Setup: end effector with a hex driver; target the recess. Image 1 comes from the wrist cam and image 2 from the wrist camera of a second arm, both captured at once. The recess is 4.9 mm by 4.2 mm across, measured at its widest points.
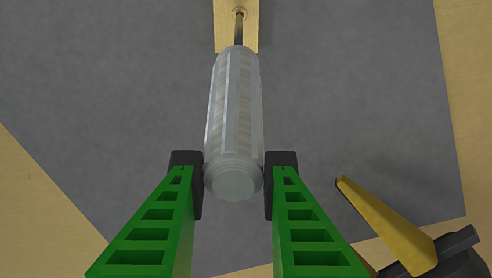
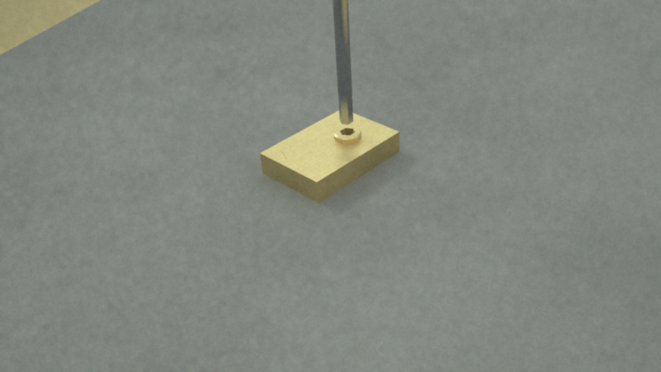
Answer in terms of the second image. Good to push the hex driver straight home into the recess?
Yes. It's lined up and straight, so push it straight in.
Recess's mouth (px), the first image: (239, 15)
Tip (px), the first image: (239, 17)
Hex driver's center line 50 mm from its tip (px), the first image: (237, 65)
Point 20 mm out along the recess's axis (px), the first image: (239, 31)
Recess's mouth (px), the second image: (347, 131)
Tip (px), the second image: (346, 121)
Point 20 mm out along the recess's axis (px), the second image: (344, 71)
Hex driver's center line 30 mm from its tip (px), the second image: (341, 26)
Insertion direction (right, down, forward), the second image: [0.05, 0.83, 0.56]
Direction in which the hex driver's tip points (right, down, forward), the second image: [0.06, 0.83, 0.56]
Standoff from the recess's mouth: 0.3 cm
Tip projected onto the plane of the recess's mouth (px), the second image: (347, 131)
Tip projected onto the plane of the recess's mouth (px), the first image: (239, 15)
